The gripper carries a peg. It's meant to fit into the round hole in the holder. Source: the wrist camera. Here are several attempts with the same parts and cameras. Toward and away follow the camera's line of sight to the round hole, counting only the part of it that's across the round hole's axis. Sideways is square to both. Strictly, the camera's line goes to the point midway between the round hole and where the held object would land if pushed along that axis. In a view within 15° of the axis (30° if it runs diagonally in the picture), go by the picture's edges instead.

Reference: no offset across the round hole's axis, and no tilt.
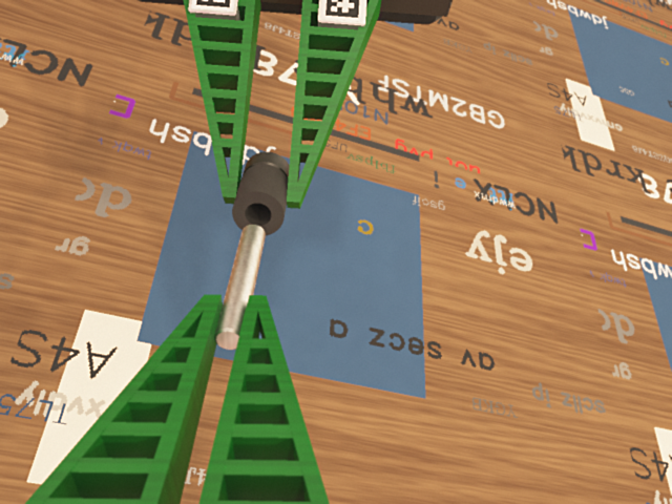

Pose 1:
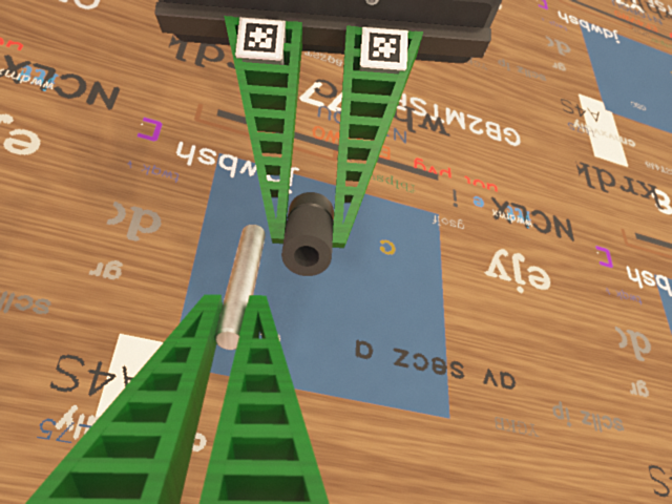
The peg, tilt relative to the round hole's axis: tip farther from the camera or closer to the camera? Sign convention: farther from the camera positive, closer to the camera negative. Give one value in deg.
0

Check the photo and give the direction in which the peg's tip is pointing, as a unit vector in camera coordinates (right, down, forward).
[0.02, -0.58, 0.81]

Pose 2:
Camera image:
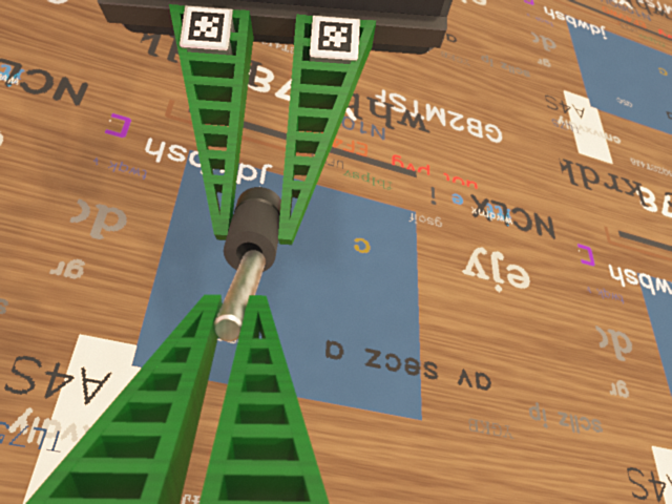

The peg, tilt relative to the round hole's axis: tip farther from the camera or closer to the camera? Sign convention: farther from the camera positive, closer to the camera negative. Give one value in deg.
15

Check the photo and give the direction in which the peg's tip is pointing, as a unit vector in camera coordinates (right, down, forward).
[0.00, -0.35, 0.94]

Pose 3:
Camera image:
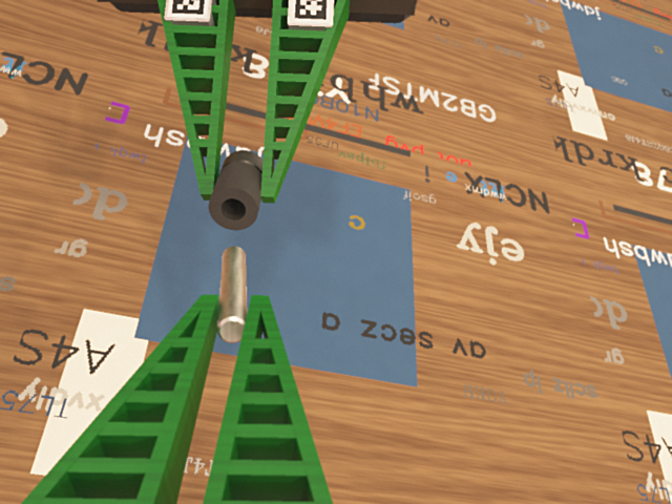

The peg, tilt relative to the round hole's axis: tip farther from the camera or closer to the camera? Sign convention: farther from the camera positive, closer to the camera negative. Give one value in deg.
15

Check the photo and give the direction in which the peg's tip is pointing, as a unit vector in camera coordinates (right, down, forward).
[-0.15, -0.39, 0.91]

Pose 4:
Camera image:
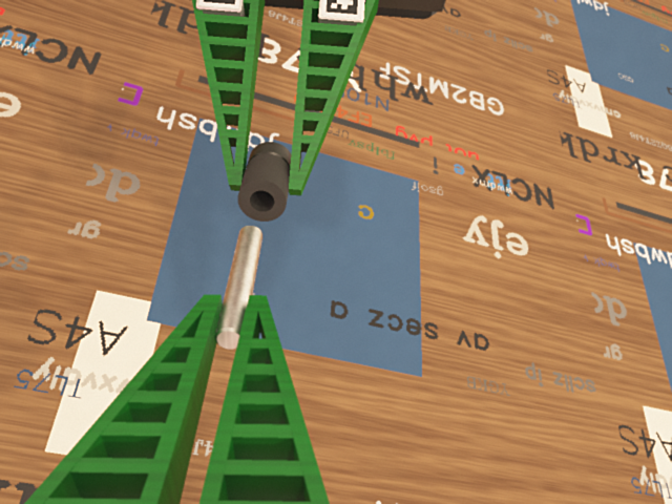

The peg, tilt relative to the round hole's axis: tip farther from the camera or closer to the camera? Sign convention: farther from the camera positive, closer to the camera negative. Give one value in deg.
3

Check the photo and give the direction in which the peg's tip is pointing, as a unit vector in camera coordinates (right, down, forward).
[-0.01, -0.57, 0.82]

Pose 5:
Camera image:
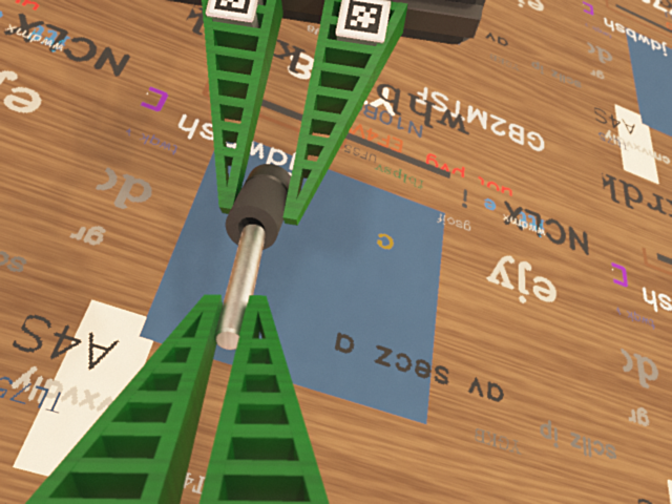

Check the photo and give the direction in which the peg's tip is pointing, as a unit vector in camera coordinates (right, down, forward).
[0.02, -0.58, 0.81]

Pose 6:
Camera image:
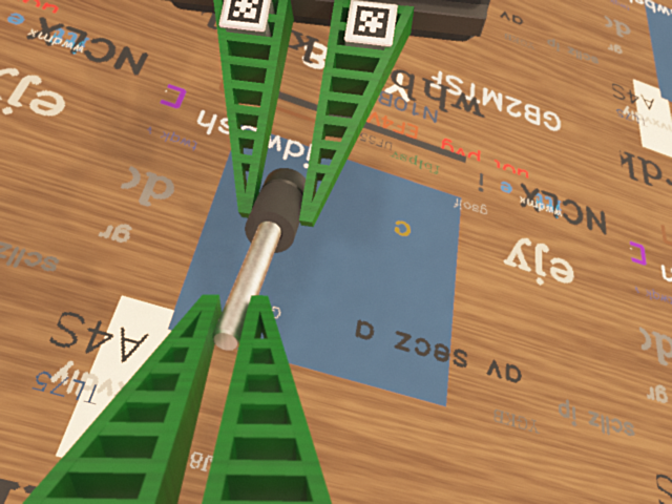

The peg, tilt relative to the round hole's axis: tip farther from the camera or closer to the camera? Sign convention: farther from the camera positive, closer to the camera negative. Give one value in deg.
0

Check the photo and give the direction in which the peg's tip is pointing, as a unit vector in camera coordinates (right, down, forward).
[0.14, -0.61, 0.78]

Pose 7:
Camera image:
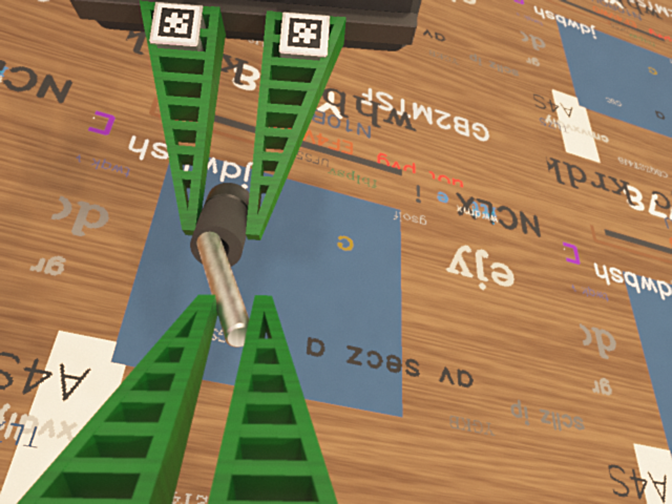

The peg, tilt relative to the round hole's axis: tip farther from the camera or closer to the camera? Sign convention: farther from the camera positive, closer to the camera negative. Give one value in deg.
10

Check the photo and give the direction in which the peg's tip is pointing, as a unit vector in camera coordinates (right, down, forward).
[-0.33, -0.51, 0.79]
